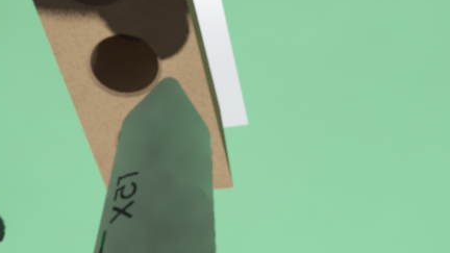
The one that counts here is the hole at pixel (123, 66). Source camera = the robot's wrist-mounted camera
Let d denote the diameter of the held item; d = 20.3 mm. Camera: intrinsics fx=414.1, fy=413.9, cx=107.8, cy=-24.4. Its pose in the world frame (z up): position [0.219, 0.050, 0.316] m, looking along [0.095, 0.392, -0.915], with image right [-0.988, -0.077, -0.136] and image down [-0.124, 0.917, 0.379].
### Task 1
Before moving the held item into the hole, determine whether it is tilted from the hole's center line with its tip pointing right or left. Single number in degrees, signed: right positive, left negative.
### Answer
3
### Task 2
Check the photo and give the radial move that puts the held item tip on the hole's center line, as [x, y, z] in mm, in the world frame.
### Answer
[13.1, 4.7, 0.0]
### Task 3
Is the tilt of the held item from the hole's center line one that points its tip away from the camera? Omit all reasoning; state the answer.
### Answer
No
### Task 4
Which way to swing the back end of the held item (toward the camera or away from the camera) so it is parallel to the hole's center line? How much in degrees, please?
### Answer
Toward, 3°
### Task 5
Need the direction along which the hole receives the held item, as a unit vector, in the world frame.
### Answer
[0.00, 0.00, -1.00]
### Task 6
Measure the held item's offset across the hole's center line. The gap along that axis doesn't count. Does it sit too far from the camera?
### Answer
No.
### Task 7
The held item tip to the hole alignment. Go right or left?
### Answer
Left
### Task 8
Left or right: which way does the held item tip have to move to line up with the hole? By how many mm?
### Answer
Left, 13 mm
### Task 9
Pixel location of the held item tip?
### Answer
[169, 84]
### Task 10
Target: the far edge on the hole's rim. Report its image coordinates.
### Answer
[121, 94]
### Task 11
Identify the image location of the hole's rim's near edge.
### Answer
[125, 36]
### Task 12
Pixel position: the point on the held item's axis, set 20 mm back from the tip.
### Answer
[164, 143]
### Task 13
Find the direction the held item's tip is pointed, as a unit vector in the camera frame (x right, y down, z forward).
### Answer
[0.19, -0.42, 0.89]
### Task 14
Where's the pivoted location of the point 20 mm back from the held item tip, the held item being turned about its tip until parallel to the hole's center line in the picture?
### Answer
[169, 140]
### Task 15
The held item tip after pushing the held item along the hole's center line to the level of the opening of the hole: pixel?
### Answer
[169, 59]
